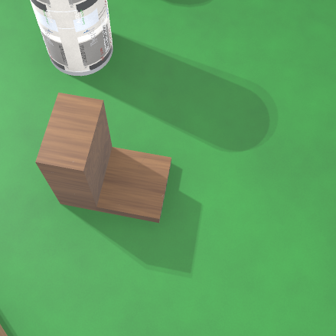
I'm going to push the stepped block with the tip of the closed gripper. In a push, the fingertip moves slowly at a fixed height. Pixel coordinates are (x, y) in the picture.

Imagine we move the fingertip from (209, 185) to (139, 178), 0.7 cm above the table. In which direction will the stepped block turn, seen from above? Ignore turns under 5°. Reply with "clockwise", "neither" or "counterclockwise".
neither
